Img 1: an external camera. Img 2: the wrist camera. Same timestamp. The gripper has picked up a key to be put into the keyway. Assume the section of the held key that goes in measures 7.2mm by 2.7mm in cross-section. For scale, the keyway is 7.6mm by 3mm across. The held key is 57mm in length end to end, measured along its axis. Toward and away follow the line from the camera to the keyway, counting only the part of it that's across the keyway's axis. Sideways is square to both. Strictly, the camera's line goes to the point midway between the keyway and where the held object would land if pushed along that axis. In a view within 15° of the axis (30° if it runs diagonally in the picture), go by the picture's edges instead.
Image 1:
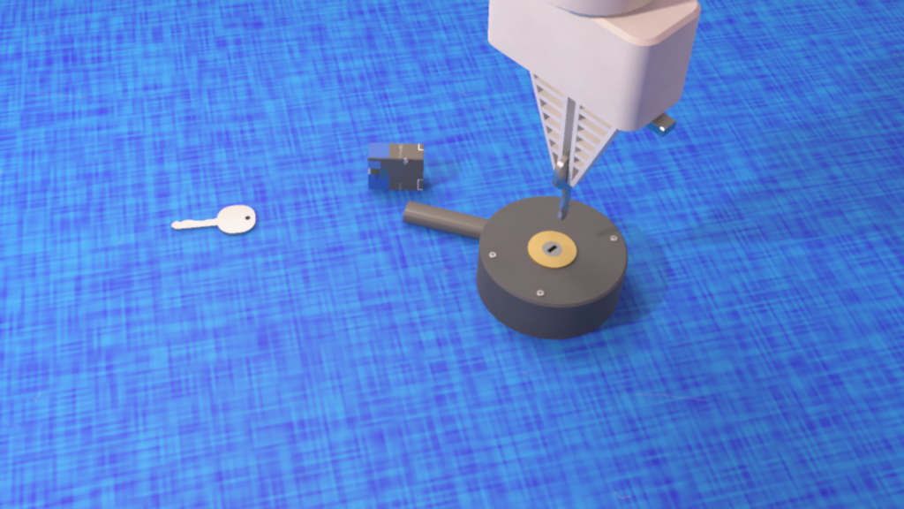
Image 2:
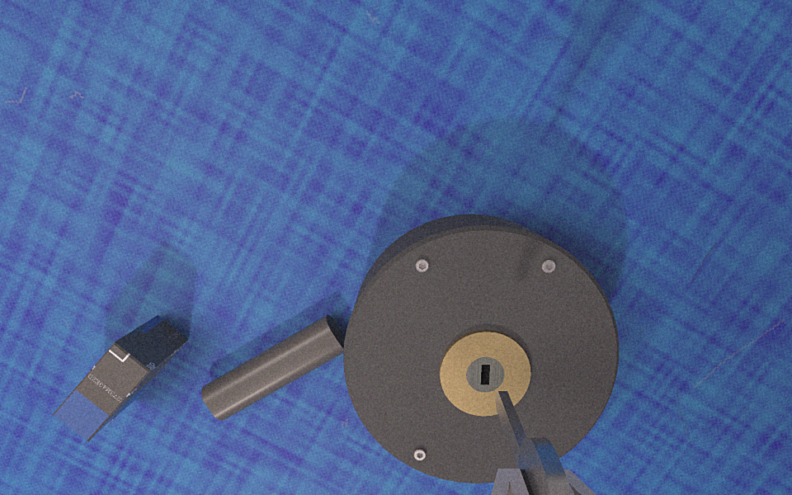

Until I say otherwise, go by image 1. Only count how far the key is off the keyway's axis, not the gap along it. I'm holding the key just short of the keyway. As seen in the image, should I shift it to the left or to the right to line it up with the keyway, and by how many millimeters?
To the left, 2.7 mm
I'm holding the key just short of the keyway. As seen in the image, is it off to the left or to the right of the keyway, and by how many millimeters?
To the right, 2.7 mm
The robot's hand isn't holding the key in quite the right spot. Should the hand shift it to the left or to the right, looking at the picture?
It should shift it to the left.
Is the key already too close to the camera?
No
